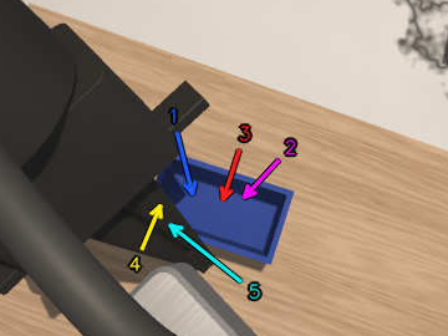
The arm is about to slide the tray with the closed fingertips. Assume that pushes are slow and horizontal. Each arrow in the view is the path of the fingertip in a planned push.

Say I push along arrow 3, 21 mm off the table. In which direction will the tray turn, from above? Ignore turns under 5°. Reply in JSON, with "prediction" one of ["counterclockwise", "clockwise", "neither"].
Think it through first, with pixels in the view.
The push goes from (239, 150) to (223, 198).
In the view, it goes mostly down.
The center of mass is at (221, 207).
The push's line passes through the center of mass.
Pushing down, through the center of mass, slides it with almost no turn.
Answer: {"prediction": "neither"}
